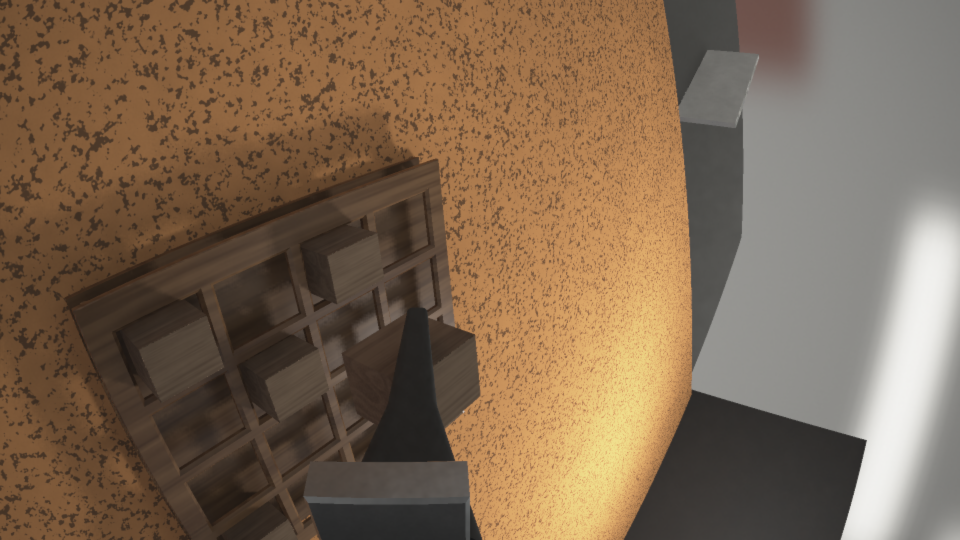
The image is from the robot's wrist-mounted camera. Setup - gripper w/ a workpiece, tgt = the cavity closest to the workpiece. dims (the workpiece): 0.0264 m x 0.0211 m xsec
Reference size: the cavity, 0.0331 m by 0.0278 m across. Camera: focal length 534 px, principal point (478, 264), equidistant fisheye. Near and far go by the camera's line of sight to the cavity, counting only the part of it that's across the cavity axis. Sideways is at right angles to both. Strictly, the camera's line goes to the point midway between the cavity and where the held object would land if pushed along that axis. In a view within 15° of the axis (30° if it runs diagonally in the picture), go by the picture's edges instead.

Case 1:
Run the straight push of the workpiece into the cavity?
Yes. It's lined up and straight, so slide it straight in.

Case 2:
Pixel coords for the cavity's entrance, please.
(261, 301)

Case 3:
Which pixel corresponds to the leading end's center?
(382, 361)

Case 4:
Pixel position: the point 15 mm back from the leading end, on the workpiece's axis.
(420, 379)

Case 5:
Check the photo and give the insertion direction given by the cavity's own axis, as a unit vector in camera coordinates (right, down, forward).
[-0.79, -0.21, 0.57]

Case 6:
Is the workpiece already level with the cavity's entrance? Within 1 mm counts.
no

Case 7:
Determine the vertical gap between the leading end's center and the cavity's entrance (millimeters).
68.3

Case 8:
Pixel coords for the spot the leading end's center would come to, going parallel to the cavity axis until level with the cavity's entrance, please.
(261, 301)
